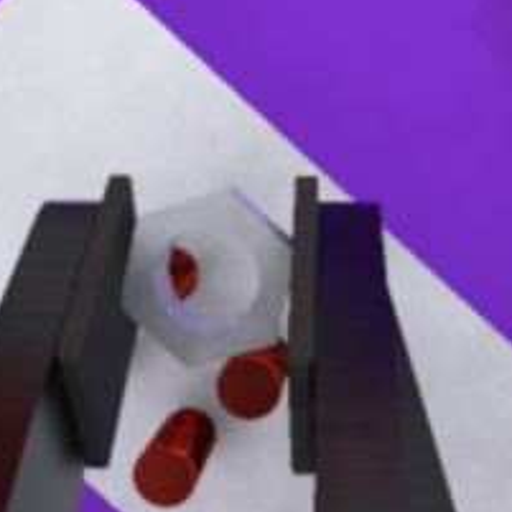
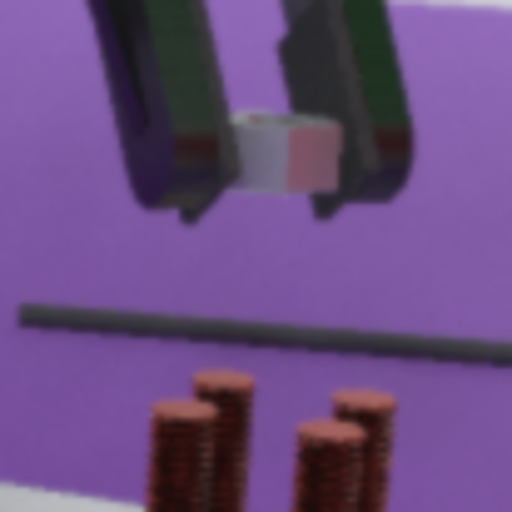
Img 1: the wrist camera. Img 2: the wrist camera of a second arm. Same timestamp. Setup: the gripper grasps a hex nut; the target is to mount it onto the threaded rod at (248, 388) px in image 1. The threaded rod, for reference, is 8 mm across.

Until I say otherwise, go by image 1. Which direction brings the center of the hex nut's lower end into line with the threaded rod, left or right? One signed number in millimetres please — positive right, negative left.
0.5

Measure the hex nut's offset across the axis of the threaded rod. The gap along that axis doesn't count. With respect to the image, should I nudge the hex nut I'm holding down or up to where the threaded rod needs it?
down

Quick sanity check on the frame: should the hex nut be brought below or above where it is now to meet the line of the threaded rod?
Below
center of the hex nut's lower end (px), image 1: [216, 269]
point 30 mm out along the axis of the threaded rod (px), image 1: [221, 455]
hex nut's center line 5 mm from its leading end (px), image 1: [209, 277]
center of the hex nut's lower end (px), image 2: [268, 185]
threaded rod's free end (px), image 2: [183, 408]
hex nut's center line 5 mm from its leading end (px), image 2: [270, 137]
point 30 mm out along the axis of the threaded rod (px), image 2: [200, 144]
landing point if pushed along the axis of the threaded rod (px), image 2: [248, 447]
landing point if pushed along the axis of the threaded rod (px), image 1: [244, 251]
